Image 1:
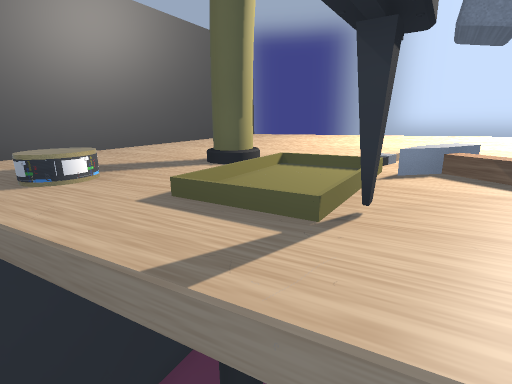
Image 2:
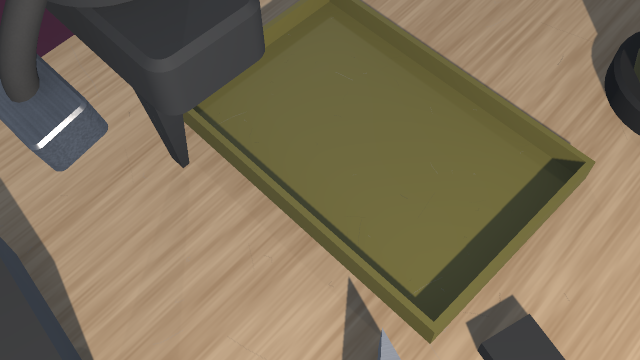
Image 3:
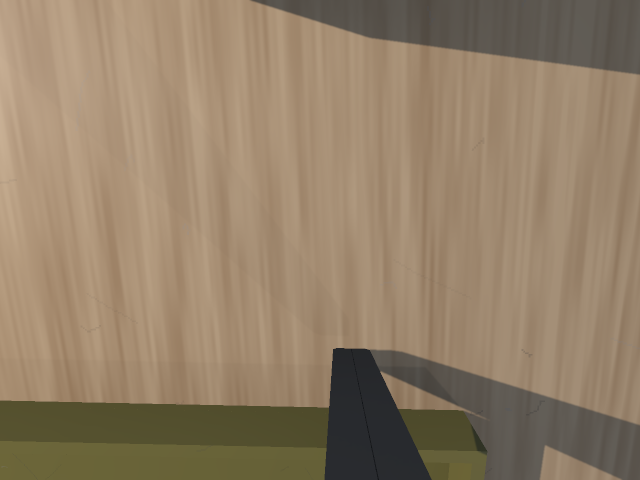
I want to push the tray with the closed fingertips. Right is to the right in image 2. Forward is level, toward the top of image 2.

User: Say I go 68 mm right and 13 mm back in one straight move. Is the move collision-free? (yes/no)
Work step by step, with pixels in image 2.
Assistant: Path of the gripper's tip: (181, 162) to (292, 179)
Height above the table: 6 mm to 6 mm
After 34 mm, a finger hits the tray at (230, 150).
Answer: no
